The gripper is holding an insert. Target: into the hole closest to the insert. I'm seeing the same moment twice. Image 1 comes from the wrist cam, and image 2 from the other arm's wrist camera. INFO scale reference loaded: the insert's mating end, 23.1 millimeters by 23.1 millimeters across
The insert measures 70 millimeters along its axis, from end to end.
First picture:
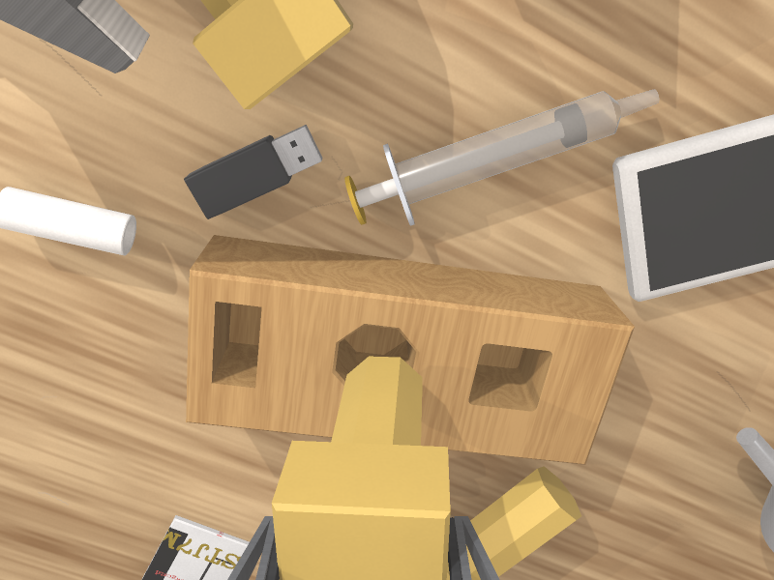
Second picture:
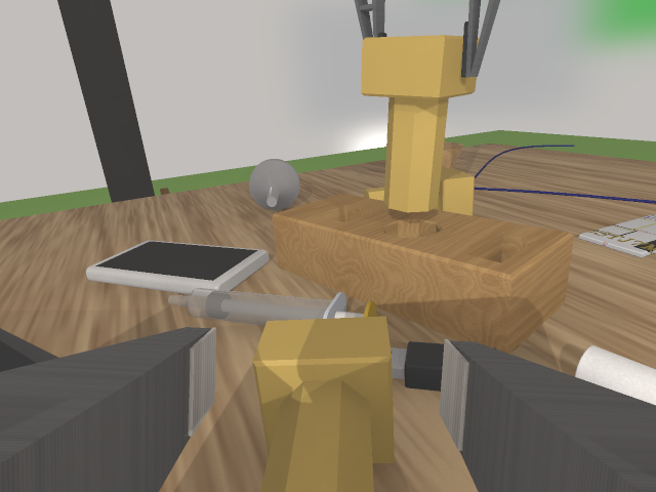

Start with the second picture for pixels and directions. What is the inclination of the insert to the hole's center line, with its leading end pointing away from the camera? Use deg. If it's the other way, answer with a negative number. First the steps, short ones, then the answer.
If it were straight, the insert would be seen about 75° from end-on
It's seen about 72° from end-on
Its back end leans 75 - 72 = 3° towards the camera, so its leading end points away from the camera
=> 3

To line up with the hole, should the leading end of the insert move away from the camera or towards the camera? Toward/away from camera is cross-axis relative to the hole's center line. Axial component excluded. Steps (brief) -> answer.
The second picture: leading end at x=410, y=203, hole at x=411, y=227
The first picture: leading end at x=384, y=389, hole at x=375, y=362
Let g be the gap along the axis, d the offset away from the second picture's camera, and s the offset to the right in the second picture
s ≈ -0.6 mm
In the second picture it looks 11.1 mm out along the axis: 0.95 g + 0.32 d = 11.1
In the first picture it looks 8.3 mm out along the axis: 0.51 g + 0.76 d + 0.4 s = 8.3
Solving: g = 10.2 mm, d = 4.4 mm
=> towards

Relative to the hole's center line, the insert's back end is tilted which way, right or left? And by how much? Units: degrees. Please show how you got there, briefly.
Leading end at x=410, y=203
50 mm back along its center line: x=418, y=90
If it were straight, that would be at x=409, y=90
The difference has a component of 9.6 px right
At about 2.41 px/mm, that's 9.6 / 2.41 = 4.0 mm
Its back end leans asin(4.0 / 50) = 5° that way, so its leading end points left
=> right, 5°

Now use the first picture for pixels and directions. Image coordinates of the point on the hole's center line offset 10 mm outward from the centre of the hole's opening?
x=375, y=379

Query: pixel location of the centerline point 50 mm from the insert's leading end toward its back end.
x=369, y=506

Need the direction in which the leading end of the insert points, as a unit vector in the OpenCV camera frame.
[0.06, -0.41, 0.91]

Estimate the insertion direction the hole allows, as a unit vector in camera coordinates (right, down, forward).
[-0.03, -0.41, 0.91]

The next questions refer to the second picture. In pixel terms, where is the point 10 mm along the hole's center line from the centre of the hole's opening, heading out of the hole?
x=411, y=207

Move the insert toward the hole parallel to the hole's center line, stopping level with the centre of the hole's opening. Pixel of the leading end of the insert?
x=410, y=224

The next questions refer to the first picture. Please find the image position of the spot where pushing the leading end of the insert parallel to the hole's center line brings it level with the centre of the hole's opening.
x=383, y=371
